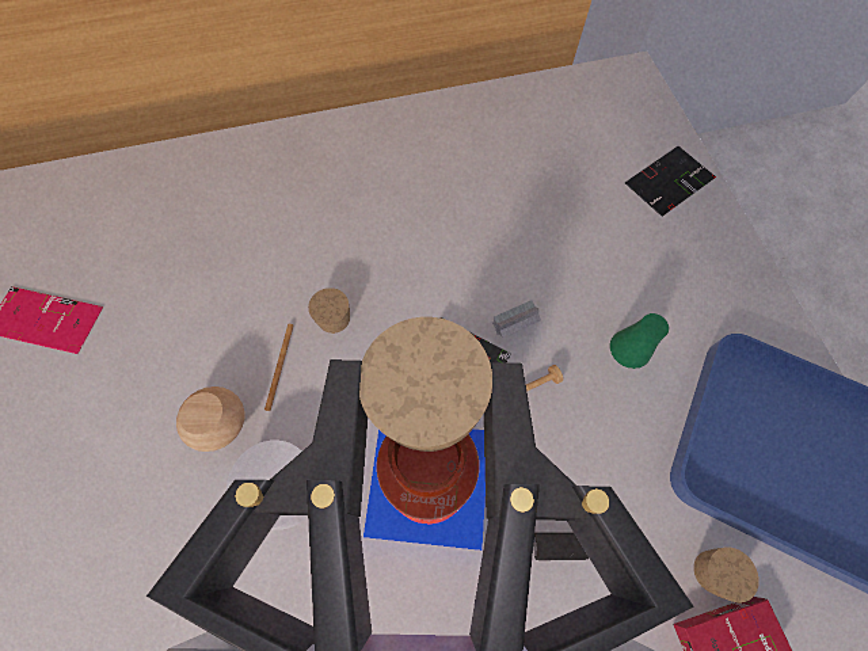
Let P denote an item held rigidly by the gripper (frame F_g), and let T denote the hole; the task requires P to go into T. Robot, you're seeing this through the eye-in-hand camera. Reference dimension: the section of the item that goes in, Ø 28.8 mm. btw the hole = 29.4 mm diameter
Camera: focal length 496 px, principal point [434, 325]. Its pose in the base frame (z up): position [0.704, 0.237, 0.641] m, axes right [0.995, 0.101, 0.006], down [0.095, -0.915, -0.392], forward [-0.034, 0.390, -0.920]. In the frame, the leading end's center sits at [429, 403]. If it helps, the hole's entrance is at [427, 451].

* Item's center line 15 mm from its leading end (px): [426, 388]
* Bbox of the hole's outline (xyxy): [393, 417, 461, 486]
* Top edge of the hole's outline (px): [427, 417]
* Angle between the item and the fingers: 89°
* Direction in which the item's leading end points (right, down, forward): [0.03, 0.38, 0.92]

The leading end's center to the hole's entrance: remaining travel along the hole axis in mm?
Unclear when looking along the axis: about 71 to 94 mm. A side view would help.
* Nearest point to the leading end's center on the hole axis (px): [425, 398]
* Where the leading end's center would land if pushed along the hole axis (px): [429, 454]

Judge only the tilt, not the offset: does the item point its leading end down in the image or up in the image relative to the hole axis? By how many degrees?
1° up

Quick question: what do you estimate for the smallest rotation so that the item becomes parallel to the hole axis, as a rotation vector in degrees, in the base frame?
[-1, 2, 0]

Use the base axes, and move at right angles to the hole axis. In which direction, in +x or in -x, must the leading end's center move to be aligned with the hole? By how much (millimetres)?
1.1 mm -x

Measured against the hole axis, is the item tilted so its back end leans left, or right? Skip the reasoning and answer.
Left

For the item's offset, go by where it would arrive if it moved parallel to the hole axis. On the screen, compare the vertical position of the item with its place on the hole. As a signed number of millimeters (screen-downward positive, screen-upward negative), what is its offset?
+1.3 mm

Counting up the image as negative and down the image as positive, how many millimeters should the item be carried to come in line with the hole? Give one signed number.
-1.3 mm

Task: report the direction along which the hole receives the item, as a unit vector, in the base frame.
[0.00, 0.00, -1.00]
